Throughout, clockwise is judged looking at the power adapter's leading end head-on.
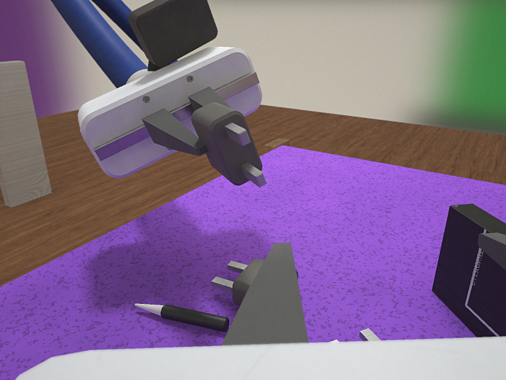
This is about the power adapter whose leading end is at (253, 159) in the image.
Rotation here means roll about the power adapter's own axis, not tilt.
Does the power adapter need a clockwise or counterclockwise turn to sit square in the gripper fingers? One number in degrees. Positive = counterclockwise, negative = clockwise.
0
